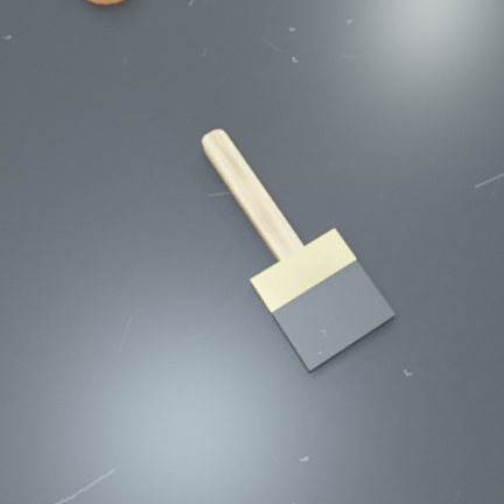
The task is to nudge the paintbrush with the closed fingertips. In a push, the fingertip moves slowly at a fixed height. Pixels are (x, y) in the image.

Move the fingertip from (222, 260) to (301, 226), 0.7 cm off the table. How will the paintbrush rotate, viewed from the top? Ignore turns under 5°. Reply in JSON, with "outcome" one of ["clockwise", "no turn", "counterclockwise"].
{"outcome": "clockwise"}
